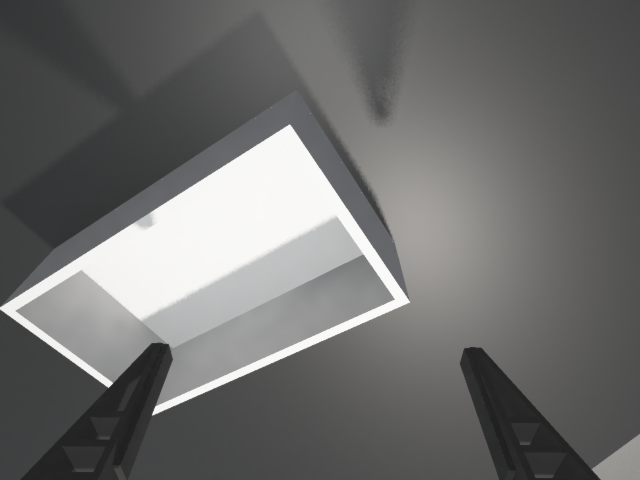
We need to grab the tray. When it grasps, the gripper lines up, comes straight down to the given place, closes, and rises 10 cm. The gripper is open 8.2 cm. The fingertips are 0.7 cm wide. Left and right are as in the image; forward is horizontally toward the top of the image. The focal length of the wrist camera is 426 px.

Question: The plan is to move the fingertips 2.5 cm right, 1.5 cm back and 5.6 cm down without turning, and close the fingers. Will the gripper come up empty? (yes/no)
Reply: no

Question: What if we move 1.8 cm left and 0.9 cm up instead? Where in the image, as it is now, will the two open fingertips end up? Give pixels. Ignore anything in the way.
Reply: (93, 376) and (402, 380)

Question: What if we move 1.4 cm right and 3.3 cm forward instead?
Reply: (203, 257) and (544, 262)

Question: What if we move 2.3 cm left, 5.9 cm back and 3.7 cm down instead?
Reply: (170, 379) and (360, 382)

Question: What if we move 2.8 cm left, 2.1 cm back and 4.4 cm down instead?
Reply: (143, 303) and (350, 306)

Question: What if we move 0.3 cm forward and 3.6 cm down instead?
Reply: (200, 265) and (435, 268)

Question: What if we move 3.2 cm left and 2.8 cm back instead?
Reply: (86, 412) and (343, 415)

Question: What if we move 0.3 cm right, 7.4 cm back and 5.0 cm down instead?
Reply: (238, 379) and (410, 381)
